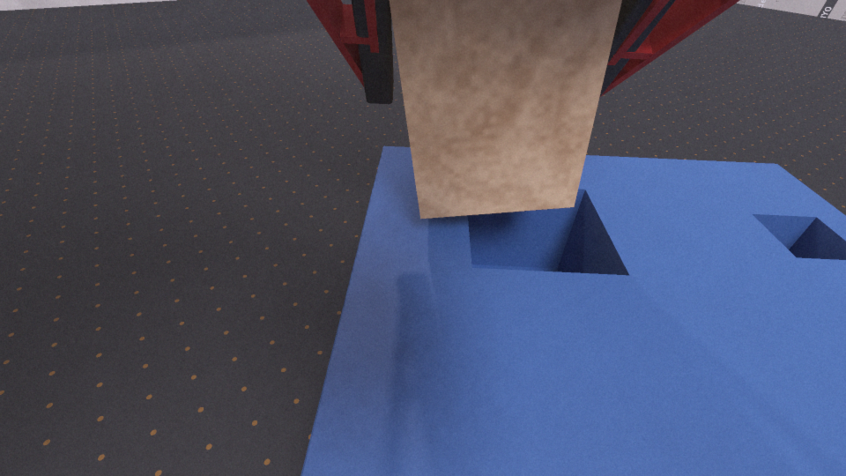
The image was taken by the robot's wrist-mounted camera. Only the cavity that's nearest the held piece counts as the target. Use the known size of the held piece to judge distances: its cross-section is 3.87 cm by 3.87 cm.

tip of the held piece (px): (487, 169)
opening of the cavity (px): (536, 223)
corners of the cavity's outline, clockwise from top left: (465, 183), (585, 189), (629, 275), (472, 267)
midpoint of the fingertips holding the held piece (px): (478, 96)
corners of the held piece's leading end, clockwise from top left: (422, 140), (539, 130), (570, 207), (423, 218)
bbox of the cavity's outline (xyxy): [465, 183, 629, 275]
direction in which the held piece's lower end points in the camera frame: [0.10, 0.70, 0.71]
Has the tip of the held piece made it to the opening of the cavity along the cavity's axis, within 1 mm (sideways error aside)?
no
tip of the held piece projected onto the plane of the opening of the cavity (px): (482, 202)
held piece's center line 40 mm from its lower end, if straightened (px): (511, 13)
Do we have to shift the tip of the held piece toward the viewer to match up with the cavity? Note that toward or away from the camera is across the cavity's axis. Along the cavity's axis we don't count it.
yes
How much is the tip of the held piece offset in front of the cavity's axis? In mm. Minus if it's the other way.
-5.6
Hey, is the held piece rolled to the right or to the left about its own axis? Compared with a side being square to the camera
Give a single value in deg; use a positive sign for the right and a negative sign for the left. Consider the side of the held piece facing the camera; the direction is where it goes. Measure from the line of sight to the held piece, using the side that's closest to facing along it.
7
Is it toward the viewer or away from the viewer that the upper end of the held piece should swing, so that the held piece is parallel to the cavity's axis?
away
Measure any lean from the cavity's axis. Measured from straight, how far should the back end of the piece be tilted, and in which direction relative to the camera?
7°, away from the camera
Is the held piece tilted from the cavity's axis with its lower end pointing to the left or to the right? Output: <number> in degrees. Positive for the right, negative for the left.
6
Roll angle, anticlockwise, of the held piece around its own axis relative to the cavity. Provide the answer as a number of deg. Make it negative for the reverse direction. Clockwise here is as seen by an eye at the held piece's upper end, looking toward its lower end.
2
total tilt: 9°
